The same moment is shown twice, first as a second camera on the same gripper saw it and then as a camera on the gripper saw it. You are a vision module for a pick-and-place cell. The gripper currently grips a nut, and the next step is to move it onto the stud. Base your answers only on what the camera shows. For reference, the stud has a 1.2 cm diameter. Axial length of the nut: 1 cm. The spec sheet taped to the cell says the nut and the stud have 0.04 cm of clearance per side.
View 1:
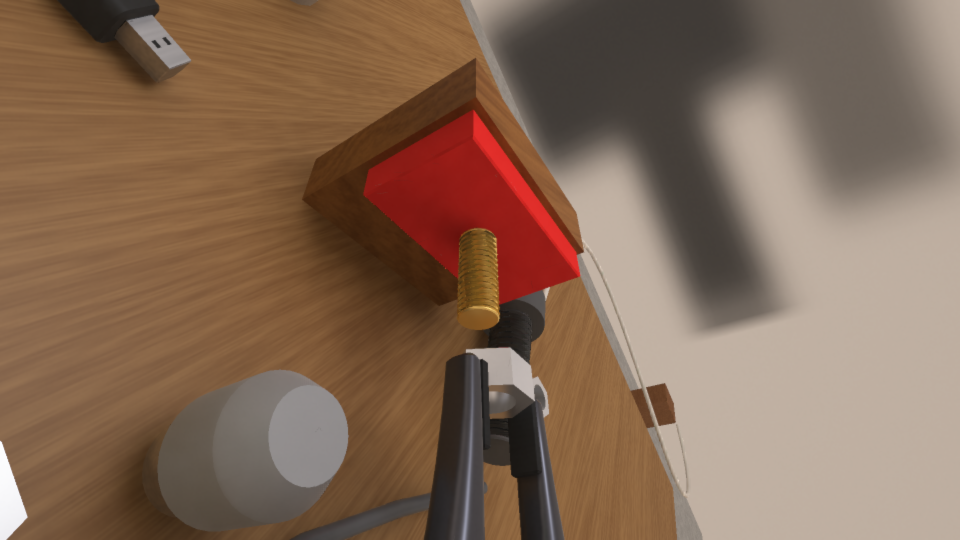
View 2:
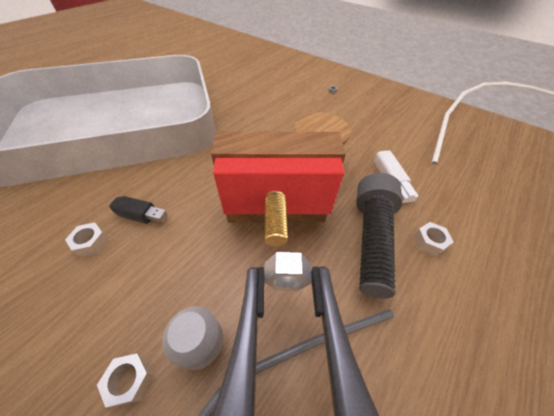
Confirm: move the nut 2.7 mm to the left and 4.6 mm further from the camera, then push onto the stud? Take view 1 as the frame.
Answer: No. That move goes the wrong way. Tilt the nut's rear end 3 deg further from the camera, pivoting on its leading end. Move the nut 2.7 mm to the left and 4.6 mm nearer to the camera. Then slide it straight on.
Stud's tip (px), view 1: (478, 319)
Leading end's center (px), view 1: (488, 366)
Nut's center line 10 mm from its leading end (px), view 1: (490, 402)
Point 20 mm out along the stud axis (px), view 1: (478, 389)
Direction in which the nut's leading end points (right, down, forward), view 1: [-0.02, -0.75, 0.66]
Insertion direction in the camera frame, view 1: [0.00, -0.79, 0.62]
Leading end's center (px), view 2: (287, 262)
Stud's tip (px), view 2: (276, 241)
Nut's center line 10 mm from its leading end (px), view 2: (287, 282)
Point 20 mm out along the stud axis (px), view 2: (277, 278)
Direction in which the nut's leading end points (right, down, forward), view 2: [0.02, -0.76, 0.65]
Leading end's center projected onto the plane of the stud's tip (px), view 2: (286, 241)
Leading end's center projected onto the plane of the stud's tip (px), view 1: (488, 328)
